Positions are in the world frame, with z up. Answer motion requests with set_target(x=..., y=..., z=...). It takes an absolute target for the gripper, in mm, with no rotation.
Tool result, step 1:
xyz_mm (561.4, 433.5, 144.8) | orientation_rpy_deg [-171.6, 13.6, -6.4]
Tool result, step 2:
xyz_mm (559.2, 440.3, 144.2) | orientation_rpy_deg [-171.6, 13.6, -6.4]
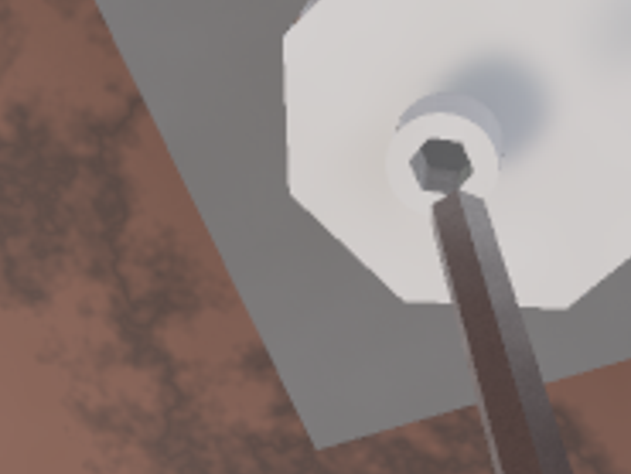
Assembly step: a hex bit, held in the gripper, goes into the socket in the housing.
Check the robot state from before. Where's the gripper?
(559.2, 440.3, 144.2)

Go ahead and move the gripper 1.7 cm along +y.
set_target(x=559.2, y=457.3, z=144.2)
